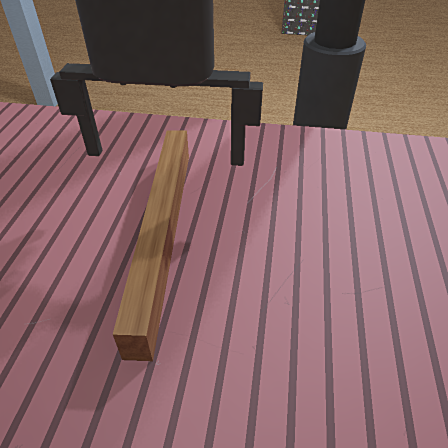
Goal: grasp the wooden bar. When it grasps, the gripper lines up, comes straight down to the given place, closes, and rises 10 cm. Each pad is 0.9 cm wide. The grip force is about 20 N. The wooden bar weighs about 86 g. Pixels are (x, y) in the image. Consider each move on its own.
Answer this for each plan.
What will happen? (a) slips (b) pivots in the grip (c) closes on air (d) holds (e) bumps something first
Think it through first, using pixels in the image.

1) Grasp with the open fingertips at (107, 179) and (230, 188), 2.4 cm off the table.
Way in: clear.
The fingers overlap it by 0.7 cm from their tips.
They meet a corner or a slope.
That's too steep for friction to hold.
Answer: a

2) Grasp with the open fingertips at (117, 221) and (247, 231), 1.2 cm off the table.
Way in: clear.
The fingers overlap it by 2.0 cm from their tips.
They meet a corner or a slope.
That's too steep for friction to hold.
Answer: a
